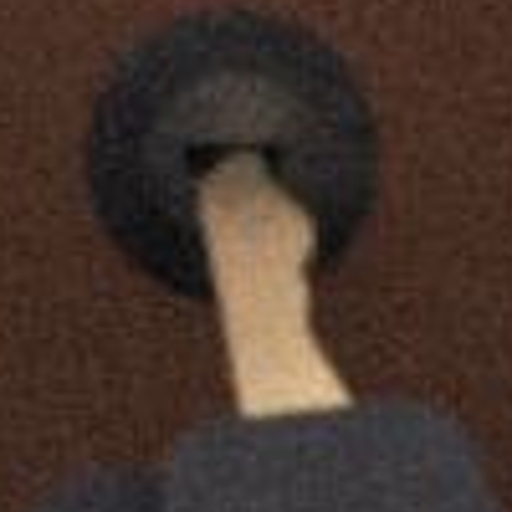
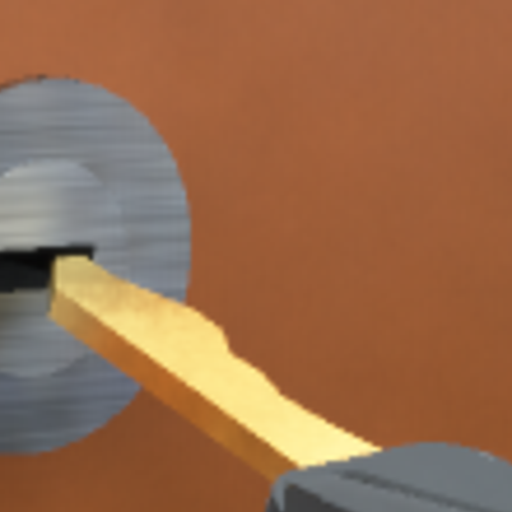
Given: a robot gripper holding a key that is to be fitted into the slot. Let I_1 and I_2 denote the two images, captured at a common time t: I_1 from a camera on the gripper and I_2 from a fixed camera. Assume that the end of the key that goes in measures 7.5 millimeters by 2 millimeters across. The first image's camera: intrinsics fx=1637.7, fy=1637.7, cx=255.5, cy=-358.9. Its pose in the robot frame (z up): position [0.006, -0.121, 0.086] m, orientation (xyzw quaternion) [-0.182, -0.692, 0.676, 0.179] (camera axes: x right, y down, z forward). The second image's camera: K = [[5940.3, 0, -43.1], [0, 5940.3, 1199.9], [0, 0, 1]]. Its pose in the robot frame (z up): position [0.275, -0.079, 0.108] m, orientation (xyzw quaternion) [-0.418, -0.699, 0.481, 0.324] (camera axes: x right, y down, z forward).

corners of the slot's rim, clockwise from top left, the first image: (180, 142), (284, 142), (283, 176), (180, 176)
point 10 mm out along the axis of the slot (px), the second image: (135, 297)
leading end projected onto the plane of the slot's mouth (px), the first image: (243, 158)
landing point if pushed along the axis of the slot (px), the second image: (50, 267)
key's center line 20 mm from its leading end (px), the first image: (287, 357)

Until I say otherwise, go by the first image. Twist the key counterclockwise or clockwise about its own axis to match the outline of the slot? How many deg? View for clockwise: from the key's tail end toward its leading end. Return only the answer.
1 deg clockwise
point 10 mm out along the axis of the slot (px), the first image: (230, 206)
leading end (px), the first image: (243, 165)

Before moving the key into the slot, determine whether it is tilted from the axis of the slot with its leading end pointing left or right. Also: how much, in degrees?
9 deg left

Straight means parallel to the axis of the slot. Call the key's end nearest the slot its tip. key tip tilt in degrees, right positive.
-9
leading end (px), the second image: (65, 271)
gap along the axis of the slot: 1.5 mm

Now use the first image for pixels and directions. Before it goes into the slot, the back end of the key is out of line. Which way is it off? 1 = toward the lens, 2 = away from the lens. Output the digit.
2

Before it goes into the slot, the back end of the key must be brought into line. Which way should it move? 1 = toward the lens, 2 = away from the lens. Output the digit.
1

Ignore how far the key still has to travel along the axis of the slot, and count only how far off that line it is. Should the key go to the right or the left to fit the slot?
It should go to the left.
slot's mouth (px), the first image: (232, 159)
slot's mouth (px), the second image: (39, 268)

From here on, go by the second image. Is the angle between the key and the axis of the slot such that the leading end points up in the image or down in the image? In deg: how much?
15 deg up

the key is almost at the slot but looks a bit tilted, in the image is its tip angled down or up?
its tip is angled up.
